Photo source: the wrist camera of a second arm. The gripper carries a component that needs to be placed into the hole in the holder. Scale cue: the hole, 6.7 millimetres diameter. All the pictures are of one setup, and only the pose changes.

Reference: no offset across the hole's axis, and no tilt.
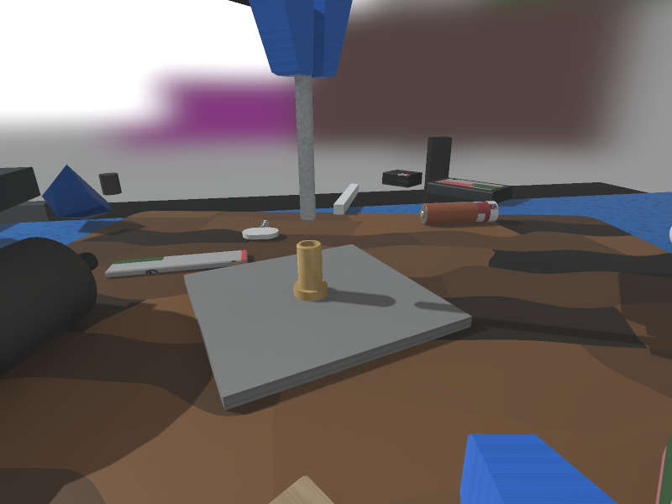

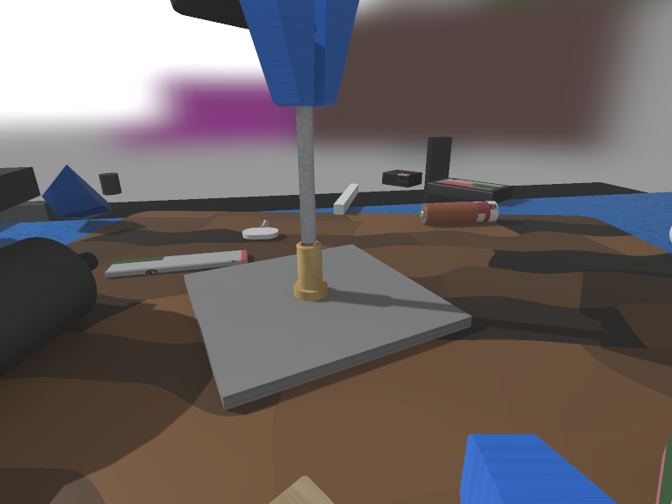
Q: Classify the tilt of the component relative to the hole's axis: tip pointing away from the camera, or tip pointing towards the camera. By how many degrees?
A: 0°

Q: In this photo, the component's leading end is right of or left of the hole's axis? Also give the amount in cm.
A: 0.01 cm left

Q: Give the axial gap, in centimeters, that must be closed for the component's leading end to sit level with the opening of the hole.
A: 0.02 cm

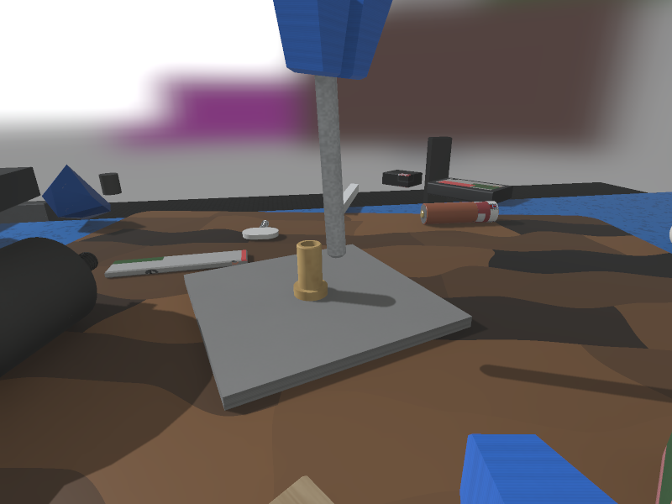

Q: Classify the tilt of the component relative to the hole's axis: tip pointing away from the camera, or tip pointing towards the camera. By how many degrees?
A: 2° towards

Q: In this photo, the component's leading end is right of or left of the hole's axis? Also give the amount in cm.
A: 0.92 cm right

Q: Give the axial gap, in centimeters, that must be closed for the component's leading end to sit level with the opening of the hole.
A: 0.71 cm

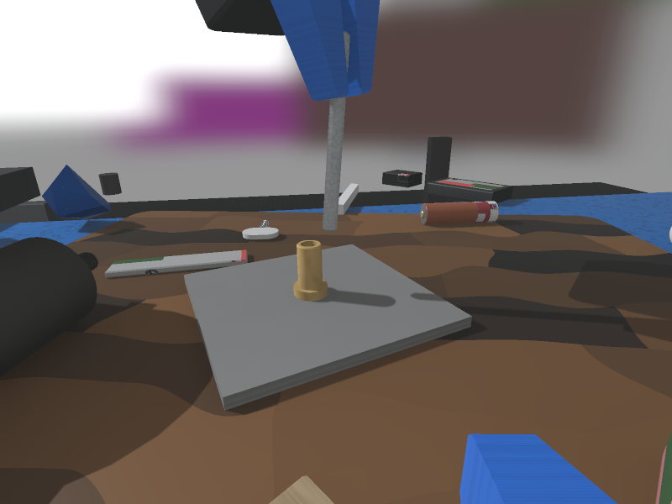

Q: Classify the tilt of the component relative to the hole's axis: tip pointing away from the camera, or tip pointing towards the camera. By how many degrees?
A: 6° towards

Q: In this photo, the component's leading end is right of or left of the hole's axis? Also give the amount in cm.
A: 0.80 cm right

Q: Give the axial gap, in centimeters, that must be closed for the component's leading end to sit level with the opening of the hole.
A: 0.34 cm

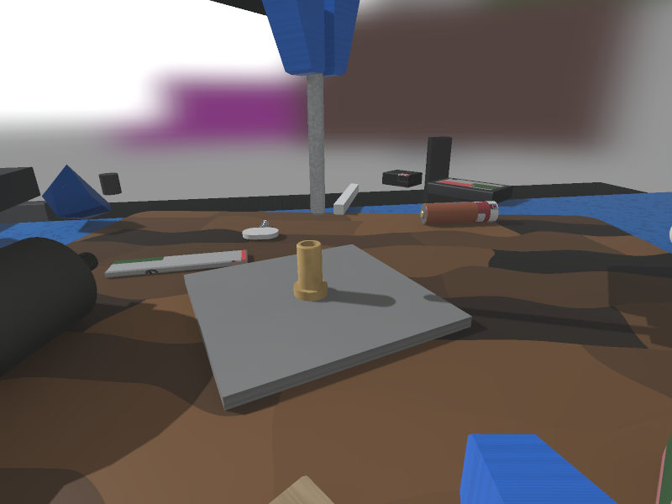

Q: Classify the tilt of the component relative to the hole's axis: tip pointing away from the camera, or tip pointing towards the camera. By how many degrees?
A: 0°

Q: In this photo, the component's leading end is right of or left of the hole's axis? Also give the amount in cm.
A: 0.38 cm right

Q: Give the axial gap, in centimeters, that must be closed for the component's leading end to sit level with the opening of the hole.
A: 1.02 cm
